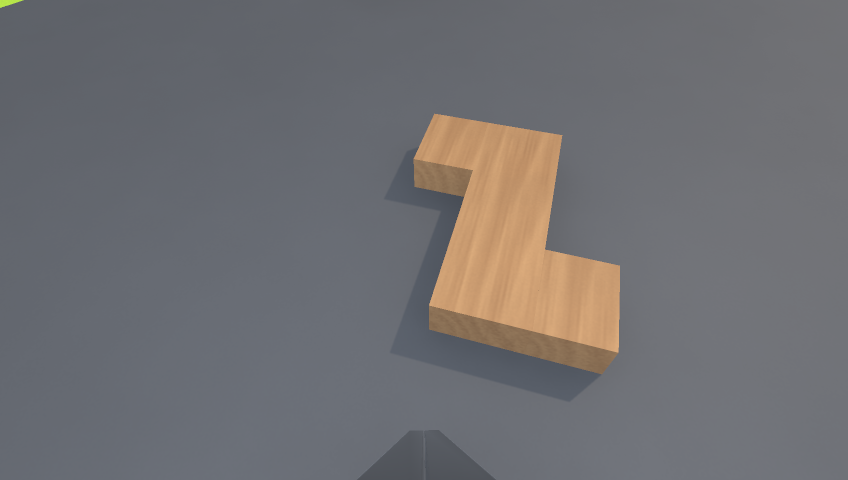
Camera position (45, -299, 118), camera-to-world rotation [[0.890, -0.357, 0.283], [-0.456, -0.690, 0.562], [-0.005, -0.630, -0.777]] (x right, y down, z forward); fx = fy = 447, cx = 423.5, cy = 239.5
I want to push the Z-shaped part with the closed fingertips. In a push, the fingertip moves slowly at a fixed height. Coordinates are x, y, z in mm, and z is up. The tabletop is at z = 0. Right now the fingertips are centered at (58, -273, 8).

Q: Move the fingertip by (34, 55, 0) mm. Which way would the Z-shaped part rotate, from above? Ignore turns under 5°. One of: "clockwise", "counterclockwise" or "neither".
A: clockwise

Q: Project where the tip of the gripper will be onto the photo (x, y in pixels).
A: (439, 228)

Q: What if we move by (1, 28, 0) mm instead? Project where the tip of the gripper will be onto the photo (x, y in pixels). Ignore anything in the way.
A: (381, 339)

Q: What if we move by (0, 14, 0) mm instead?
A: (398, 386)

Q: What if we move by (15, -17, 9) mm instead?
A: (525, 471)
